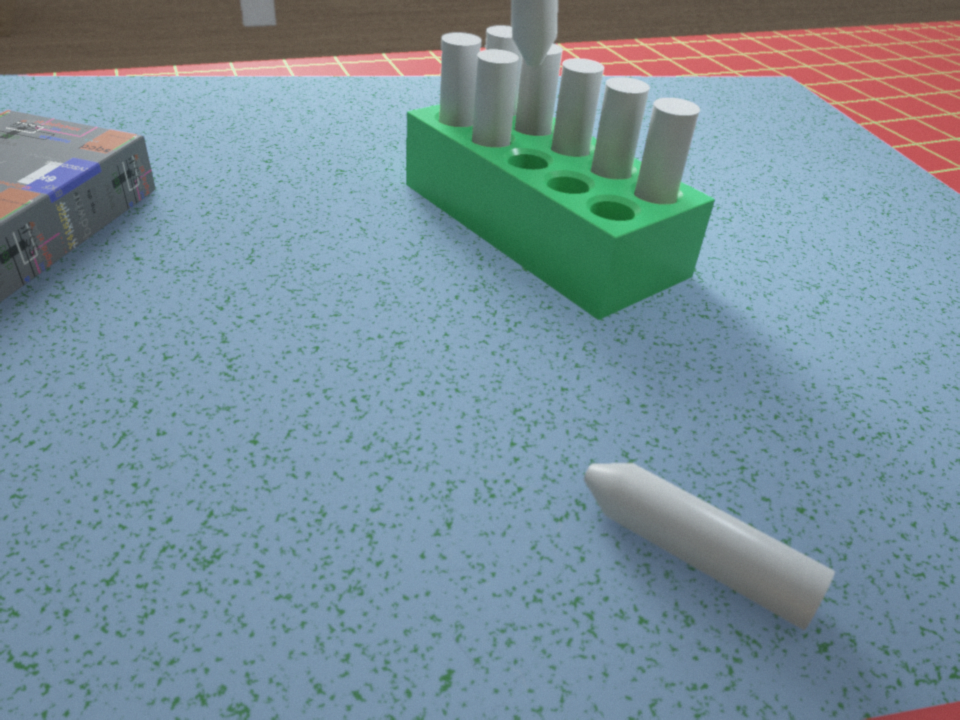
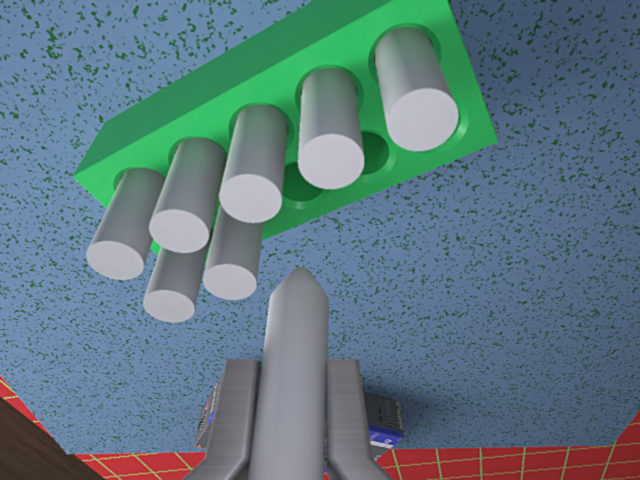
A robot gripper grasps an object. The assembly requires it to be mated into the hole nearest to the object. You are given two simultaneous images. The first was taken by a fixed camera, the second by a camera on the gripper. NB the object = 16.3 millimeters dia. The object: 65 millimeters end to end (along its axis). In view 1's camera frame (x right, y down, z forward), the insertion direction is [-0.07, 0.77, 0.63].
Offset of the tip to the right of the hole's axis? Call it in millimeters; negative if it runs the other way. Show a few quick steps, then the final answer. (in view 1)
Tip at (534,64), hole at (528,158)
Gap along the axis ≈ 37.8 mm
Pushed straight in, it lands at (523,160)
Its miss has a component of 4.9 px left
Scale that way ≈ 2.48 px/mm
Offset = 4.9 / 2.48 = 2.0 mm
Final answer: -2.0

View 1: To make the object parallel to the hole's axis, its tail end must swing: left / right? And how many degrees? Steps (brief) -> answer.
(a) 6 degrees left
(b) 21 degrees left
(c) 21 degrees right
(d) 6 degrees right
Tip at (534,64)
20 mm back along its center line: (534,6)
If it were straight, that would be at (540,6)
The difference has a component of 6.1 px left
At about 2.83 px/mm, that's 6.1 / 2.83 = 2.2 mm
Its tail end leans asin(2.2 / 20) = 6° that way, so its tip points right
Final answer: d

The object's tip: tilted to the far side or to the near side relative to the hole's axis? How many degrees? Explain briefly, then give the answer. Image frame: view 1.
Tip at (534,64)
20 mm back along its center line: (534,6)
If it were straight, that would be at (540,6)
The difference has a component of 0.1 px to the far side
At about 0.75 px/mm, that's 0.1 / 0.75 = 0.1 mm
Its tail end leans asin(0.1 / 20) = 0° that way
Final answer: 0 degrees

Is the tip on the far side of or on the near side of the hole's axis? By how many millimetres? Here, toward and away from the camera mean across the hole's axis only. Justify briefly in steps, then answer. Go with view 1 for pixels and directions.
View 1: tip at (534,64), hole at (528,158)
View 2: tip at (301,272), hole at (300,185)
Let g be the gap along the axis, d the offset away from view 1's camera, and s the offset to the right in view 1
s ≈ -2.0 mm
In view 1 it looks 33.8 mm out along the axis: 0.91 g + 0.41 d = 33.8
In view 2 it looks 1.5 mm across the axis (right is positive): -0.98 d + 0.2 s = 1.5
Solving: g = 38.0 mm, d = -1.9 mm
Final answer: Near side, 1.9 mm

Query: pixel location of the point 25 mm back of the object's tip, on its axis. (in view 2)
(295,351)

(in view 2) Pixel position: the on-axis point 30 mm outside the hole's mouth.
(297,247)

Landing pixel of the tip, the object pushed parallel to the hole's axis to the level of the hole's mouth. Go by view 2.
(304,191)
